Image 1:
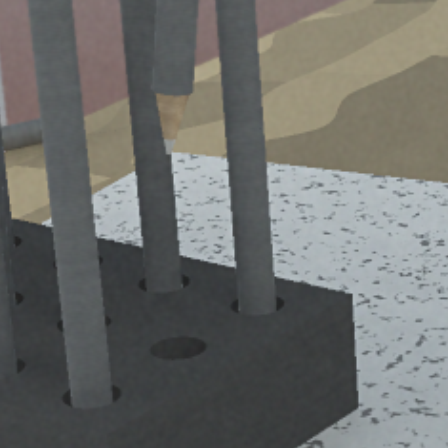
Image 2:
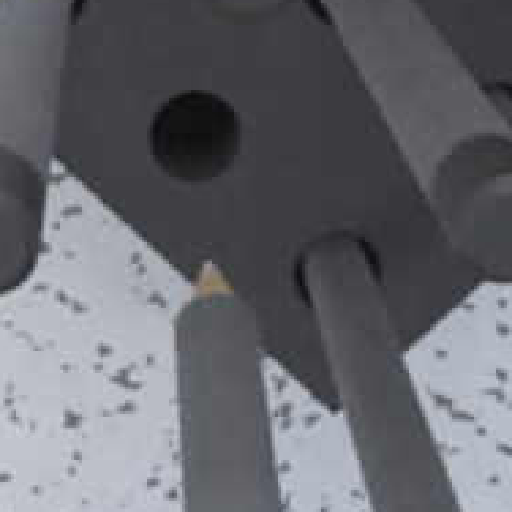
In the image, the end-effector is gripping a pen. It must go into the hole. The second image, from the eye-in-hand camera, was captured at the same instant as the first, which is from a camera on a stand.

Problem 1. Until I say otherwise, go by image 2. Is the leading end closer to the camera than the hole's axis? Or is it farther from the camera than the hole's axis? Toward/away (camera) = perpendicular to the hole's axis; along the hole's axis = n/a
farther

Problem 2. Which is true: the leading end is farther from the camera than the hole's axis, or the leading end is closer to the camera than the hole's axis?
farther

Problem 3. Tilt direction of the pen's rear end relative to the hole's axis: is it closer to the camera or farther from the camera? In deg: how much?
farther, 8°

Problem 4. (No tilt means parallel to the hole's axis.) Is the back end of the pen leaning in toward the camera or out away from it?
away

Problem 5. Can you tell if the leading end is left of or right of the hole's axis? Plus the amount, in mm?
left, 0.5 mm
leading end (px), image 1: (168, 154)
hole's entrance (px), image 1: (178, 348)
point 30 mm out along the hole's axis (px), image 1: (165, 208)
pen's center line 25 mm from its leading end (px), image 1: (176, 28)
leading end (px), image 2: (209, 265)
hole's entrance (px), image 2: (195, 137)
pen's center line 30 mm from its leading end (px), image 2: (225, 429)
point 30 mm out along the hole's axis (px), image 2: (206, 215)
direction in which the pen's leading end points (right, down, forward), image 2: [-0.01, -0.62, 0.79]
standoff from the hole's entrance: 41.2 mm
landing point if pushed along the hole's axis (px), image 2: (193, 149)
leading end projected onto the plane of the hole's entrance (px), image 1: (185, 347)
